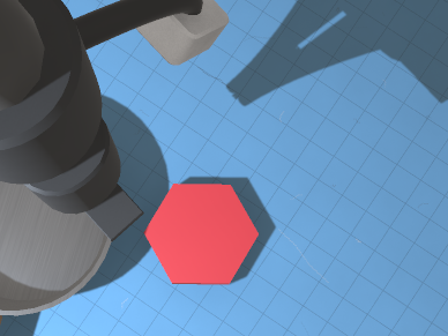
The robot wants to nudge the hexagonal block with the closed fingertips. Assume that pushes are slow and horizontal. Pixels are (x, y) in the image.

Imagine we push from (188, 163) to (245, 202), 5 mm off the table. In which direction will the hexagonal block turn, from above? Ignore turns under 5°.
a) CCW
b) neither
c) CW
c
